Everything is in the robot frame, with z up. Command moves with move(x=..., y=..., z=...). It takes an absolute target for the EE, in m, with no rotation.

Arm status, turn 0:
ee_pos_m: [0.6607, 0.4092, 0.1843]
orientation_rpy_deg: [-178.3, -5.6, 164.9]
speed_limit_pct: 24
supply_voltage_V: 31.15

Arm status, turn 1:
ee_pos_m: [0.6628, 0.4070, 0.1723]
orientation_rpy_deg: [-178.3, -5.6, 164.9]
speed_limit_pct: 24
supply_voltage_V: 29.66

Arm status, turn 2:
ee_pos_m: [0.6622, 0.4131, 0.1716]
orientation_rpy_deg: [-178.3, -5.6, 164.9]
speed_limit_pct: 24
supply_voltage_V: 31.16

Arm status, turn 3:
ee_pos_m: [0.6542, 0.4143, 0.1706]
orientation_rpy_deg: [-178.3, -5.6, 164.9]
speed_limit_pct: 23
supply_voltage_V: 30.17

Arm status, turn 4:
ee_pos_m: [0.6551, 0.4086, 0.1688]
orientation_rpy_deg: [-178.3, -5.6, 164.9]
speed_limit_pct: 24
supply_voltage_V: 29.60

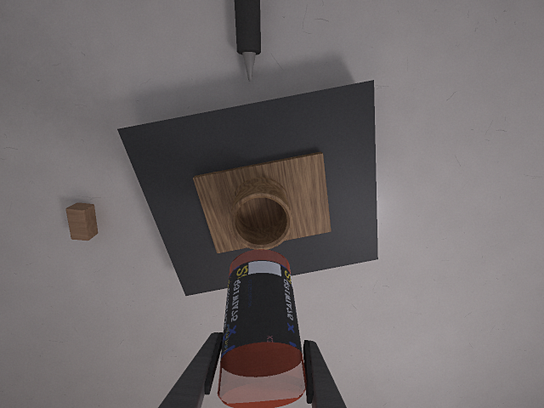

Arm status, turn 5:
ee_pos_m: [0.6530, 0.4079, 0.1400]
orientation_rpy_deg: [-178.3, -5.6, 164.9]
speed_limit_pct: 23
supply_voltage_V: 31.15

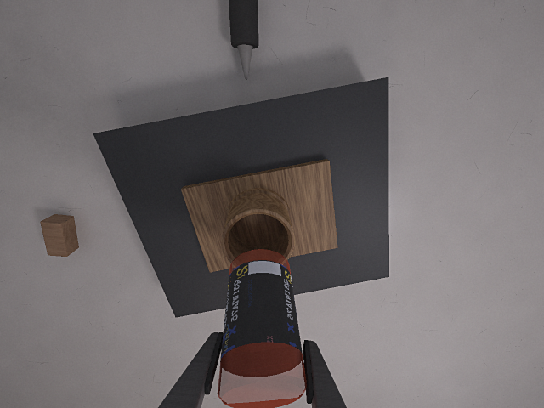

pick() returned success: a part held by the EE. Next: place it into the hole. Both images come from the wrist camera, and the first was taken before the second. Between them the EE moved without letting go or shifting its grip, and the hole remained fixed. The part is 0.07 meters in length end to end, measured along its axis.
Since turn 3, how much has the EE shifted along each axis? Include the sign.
[-0.0012, -0.0064, -0.0306]

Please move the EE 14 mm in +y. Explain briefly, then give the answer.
Now at [0.6530, 0.4079, 0.1400]
Move by [0.0000, 0.0140, 0.0000]
x: 0.6530 + 0.0000 = 0.6530
y: 0.4079 + 0.0140 = 0.4219
z: 0.1400 + 0.0000 = 0.1400
So: move(x=0.6530, y=0.4219, z=0.1400)
